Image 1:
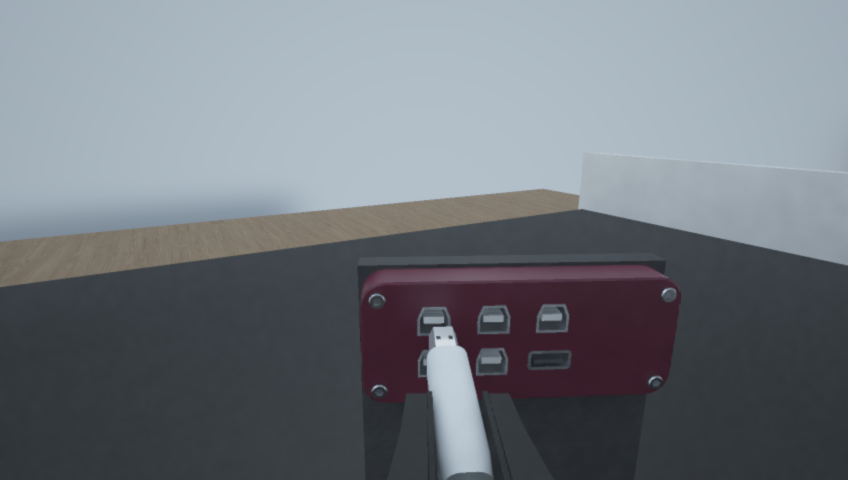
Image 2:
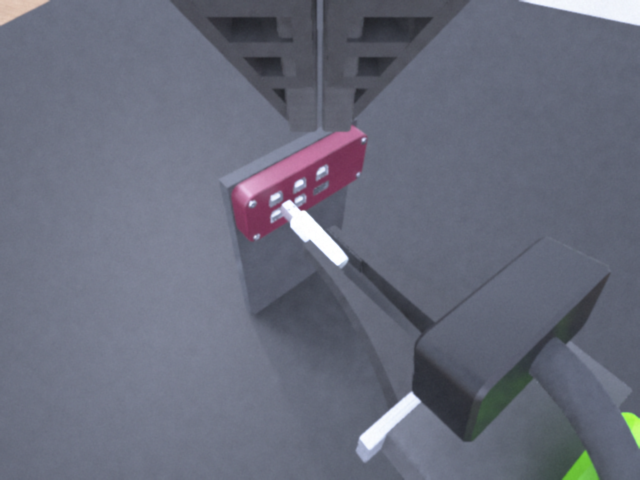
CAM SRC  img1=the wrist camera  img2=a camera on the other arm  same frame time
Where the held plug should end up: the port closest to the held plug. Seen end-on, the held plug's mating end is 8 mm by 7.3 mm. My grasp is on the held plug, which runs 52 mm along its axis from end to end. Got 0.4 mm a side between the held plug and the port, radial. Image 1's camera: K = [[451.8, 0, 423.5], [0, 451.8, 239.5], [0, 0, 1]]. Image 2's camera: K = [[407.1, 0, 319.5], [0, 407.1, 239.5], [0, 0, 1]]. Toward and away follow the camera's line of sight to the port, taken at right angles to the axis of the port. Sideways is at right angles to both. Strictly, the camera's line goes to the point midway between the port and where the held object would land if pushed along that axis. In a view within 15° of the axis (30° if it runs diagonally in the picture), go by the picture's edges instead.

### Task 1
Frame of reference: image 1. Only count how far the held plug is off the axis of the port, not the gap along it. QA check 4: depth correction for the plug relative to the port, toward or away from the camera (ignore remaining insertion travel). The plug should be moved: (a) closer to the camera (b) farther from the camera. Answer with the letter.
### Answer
a
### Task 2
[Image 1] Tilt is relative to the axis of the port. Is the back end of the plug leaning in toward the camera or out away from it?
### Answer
away
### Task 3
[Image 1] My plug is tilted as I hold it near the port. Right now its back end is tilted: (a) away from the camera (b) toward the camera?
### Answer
a
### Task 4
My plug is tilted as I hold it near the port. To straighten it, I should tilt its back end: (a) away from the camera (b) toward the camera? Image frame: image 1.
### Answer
b
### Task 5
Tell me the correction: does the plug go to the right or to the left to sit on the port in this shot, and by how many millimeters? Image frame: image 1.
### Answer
To the left, 1.5 millimeters
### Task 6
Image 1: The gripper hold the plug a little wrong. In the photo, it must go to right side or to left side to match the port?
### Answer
Left side
